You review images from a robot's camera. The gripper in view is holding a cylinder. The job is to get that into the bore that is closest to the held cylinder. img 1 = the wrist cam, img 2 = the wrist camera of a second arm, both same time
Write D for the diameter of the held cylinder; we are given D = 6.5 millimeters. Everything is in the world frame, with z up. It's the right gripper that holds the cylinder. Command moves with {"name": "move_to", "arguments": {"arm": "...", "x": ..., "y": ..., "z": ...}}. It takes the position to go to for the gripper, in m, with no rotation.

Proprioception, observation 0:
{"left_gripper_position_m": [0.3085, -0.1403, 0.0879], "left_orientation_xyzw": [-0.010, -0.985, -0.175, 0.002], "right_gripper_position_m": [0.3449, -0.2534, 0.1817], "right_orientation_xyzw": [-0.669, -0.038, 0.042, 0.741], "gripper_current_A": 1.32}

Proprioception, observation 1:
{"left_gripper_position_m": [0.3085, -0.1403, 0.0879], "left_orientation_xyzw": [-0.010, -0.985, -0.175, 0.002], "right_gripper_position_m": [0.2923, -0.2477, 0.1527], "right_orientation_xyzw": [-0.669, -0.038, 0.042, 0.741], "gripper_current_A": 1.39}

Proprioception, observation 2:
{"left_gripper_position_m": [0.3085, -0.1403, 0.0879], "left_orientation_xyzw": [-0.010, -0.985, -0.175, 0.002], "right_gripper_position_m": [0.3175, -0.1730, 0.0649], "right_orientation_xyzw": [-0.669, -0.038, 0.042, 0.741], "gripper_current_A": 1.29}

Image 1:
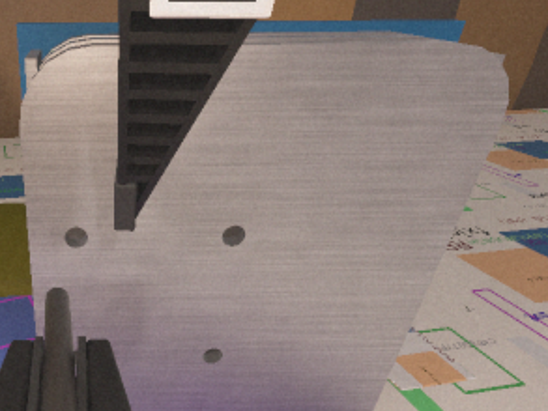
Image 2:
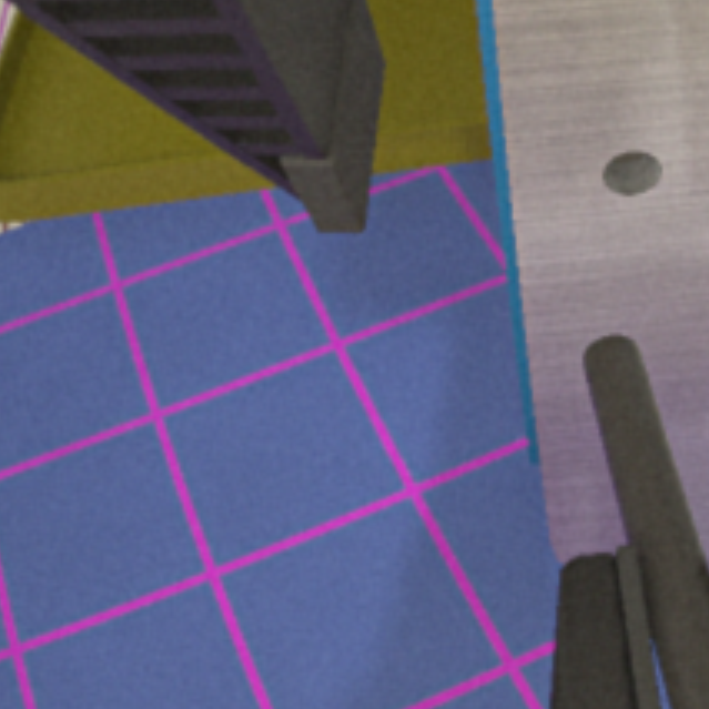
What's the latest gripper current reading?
1.29 A

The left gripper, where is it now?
[0.3085, -0.1403, 0.0879]

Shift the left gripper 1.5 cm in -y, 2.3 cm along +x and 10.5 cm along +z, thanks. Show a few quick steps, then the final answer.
Now at [0.3085, -0.1403, 0.0879]
Move by [0.0230, -0.0150, 0.1050]
x: 0.3085 + 0.0230 = 0.3315
y: -0.1403 - 0.0150 = -0.1553
z: 0.0879 + 0.1050 = 0.1929
So: {"name": "move_to", "arguments": {"arm": "left", "x": 0.3315, "y": -0.1553, "z": 0.1929}}
